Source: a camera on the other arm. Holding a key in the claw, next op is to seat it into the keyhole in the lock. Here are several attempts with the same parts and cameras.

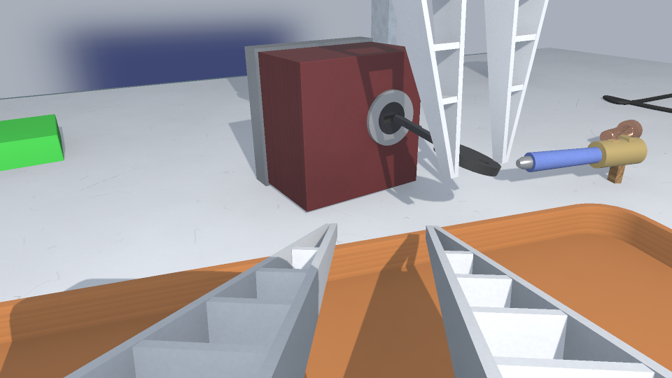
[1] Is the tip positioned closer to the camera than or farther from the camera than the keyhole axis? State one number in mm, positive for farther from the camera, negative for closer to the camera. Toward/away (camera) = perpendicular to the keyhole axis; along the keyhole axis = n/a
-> 2
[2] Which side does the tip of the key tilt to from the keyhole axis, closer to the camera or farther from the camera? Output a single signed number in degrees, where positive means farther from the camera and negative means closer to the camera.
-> -4
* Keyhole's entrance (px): (391, 118)

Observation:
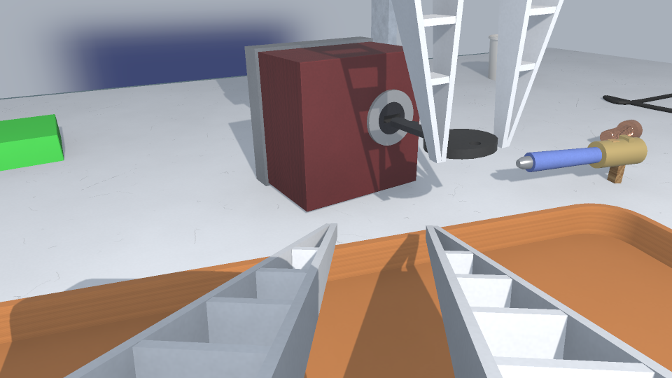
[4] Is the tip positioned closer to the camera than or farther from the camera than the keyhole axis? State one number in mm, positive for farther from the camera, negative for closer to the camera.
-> -2
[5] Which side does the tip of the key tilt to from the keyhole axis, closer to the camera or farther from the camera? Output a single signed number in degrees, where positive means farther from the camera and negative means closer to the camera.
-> 7
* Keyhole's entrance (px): (391, 118)

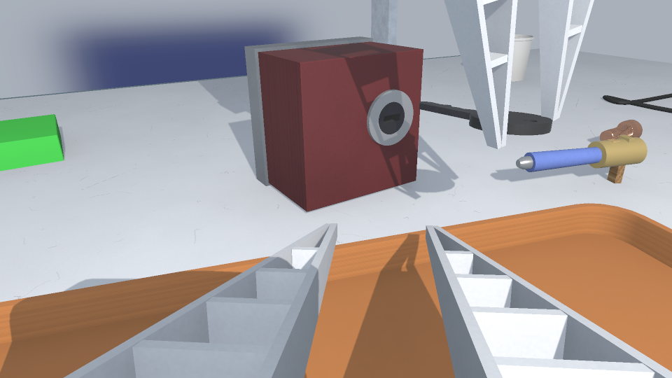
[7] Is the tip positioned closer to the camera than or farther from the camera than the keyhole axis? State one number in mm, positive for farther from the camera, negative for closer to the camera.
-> -3
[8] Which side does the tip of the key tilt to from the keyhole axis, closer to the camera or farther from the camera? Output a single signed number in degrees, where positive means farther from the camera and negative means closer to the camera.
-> 1
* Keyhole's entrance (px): (391, 118)
